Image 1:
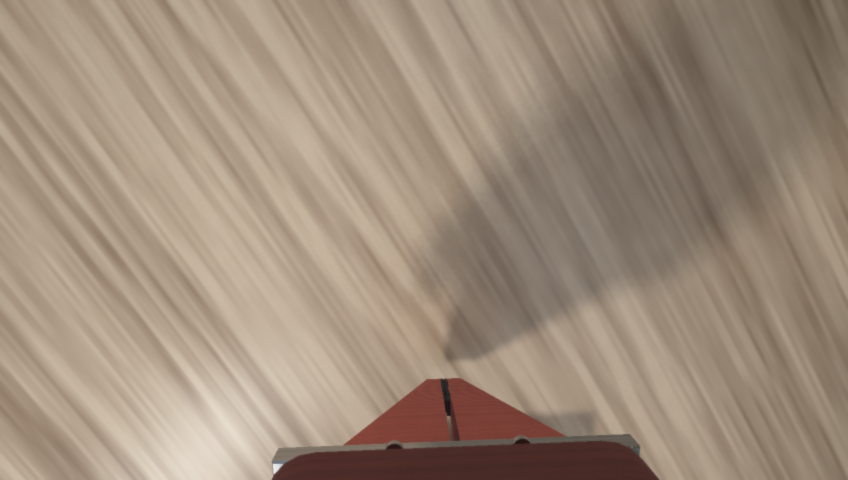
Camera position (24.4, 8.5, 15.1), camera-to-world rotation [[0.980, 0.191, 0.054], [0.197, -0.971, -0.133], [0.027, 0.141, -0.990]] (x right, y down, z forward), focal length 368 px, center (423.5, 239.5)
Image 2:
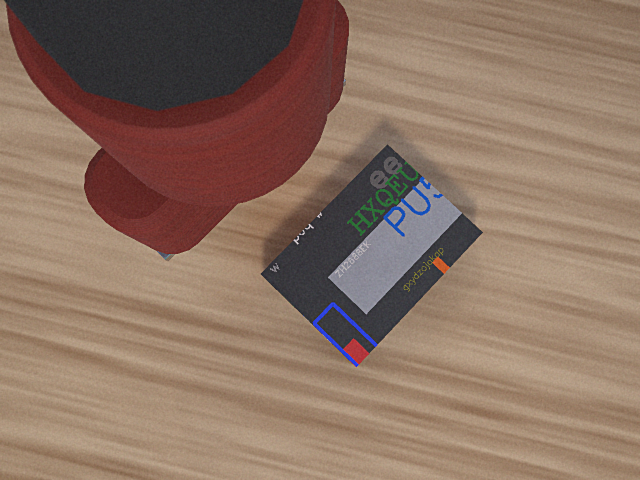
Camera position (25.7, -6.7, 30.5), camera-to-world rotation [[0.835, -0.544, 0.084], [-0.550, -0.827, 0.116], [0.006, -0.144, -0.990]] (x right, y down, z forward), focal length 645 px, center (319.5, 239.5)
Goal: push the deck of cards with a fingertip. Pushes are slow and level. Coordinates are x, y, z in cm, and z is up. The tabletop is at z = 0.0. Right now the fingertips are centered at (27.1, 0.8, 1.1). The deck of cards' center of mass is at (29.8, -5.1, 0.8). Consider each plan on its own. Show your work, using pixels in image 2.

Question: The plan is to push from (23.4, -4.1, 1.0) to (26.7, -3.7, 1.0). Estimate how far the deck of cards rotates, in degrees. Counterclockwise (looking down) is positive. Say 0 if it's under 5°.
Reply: Center of mass: (370, 255)
Path: (241, 314) to (297, 266)
Looking along the push, its line passes 1.9 cm left of the center of mass.
Pushing on the left turns it clockwise.
Answer: -10

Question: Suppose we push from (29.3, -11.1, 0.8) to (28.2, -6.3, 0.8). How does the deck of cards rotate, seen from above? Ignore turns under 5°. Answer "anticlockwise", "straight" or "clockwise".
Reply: Center of mass: (370, 255)
Path: (436, 372) to (356, 296)
Looking along the push, its line passes 1.8 cm left of the center of mass.
Pushing on the left turns it clockwise.
Answer: clockwise

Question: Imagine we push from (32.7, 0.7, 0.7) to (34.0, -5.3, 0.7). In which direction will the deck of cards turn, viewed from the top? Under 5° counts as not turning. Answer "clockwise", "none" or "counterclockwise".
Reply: Center of mass: (370, 255)
Path: (351, 122) to (446, 209)
Looking along the push, its line passes 4.1 cm left of the center of mass.
Pushing on the left turns it clockwise.
Answer: clockwise

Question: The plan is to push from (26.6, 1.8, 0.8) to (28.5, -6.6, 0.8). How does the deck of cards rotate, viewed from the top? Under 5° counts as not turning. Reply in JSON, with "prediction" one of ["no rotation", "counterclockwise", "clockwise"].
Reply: Center of mass: (370, 255)
Path: (232, 170) to (365, 298)
Looking along the push, its line passes 1.6 cm right of the center of mass.
Pushing on the right turns it counterclockwise.
Answer: {"prediction": "counterclockwise"}
